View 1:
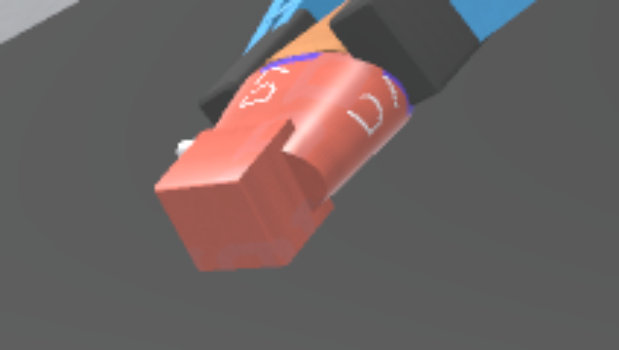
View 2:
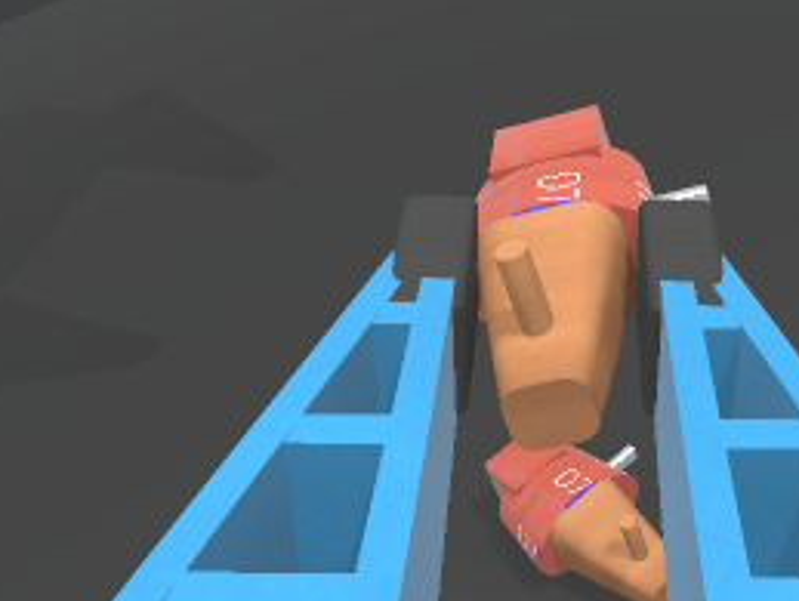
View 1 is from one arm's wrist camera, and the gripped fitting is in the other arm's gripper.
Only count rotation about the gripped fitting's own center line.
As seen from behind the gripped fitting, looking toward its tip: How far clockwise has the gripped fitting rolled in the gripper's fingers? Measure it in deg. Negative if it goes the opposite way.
-17
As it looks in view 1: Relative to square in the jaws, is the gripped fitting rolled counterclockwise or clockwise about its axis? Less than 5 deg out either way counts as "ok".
Clockwise
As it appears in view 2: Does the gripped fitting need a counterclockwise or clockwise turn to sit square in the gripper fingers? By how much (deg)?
Clockwise, 17 deg
